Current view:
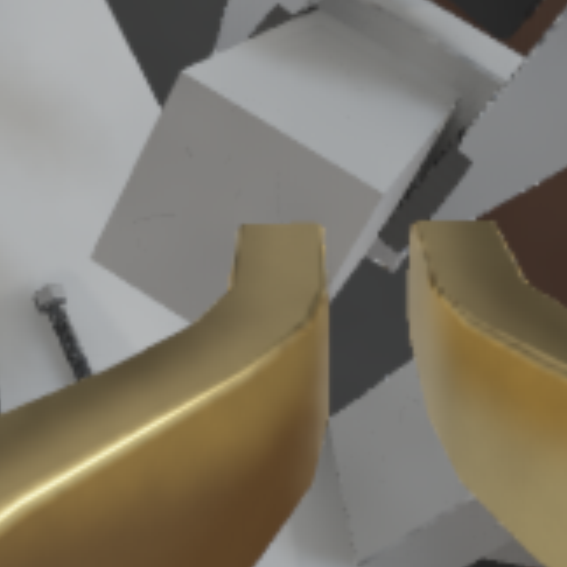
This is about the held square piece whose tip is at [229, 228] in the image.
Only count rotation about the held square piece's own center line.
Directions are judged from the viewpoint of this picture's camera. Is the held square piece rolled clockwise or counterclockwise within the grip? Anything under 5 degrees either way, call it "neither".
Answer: Counterclockwise

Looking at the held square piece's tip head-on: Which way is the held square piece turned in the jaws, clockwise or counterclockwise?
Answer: Counterclockwise

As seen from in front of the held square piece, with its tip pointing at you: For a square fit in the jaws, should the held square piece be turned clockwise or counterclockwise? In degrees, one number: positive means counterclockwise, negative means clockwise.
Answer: -9

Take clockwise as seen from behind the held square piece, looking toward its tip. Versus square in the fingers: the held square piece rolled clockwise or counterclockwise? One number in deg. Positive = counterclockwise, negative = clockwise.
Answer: -9

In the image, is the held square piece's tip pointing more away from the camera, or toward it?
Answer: Toward
